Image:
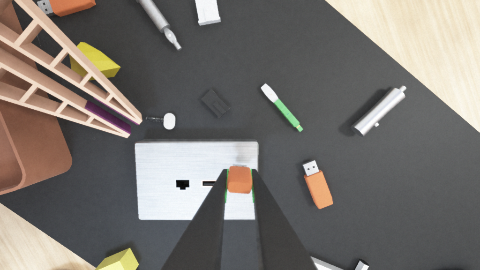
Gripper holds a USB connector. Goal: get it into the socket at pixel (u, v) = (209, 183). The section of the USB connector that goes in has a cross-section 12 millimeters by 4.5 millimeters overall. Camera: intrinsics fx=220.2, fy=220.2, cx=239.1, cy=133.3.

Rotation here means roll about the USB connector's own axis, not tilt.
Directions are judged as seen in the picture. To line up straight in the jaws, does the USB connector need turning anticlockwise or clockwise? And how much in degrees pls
anticlockwise, 5°

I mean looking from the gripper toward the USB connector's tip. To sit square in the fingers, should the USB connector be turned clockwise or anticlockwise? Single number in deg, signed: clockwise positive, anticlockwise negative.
-5
